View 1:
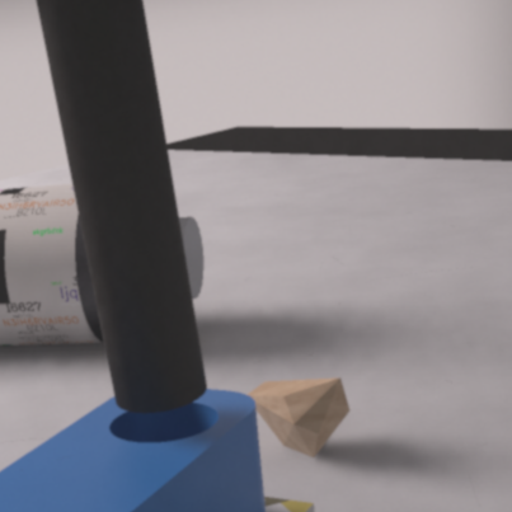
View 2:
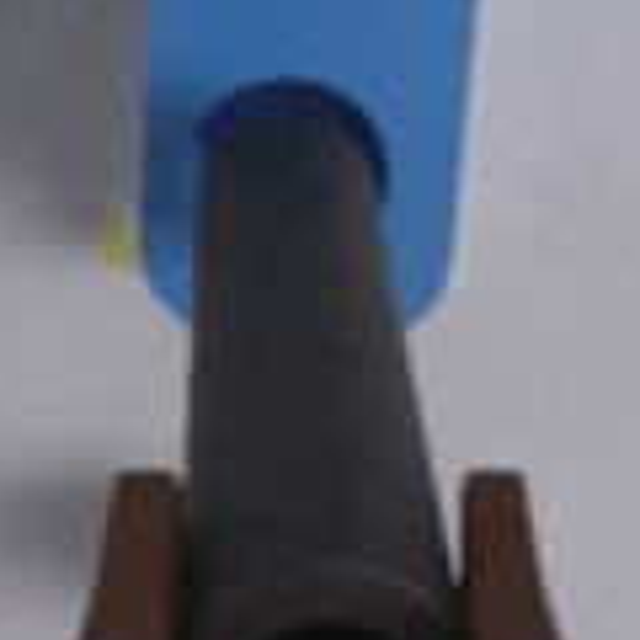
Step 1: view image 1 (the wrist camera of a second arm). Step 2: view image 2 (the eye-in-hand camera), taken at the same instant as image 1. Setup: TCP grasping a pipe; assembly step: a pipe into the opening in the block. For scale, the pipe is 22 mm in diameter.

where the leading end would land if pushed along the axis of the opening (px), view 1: (164, 420)
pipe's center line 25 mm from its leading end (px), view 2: (291, 272)
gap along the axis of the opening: 7.0 mm
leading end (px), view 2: (286, 200)
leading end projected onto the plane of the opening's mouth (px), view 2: (286, 178)
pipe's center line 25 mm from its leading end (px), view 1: (143, 294)
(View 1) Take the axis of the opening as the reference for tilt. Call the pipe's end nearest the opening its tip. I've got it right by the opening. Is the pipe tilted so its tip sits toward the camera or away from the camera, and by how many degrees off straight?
Tip away from the camera, 2.6°
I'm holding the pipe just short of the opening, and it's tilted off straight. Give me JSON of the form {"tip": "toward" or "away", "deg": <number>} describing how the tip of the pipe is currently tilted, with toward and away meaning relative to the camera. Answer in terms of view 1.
{"tip": "away", "deg": 2.6}
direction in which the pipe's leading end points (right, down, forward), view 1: [0.18, 0.92, 0.36]
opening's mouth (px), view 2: (286, 175)
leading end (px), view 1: (161, 393)
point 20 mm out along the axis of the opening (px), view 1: (154, 341)
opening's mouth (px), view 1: (163, 421)
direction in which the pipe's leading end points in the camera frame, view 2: [-0.04, -0.21, 0.98]
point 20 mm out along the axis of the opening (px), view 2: (285, 239)
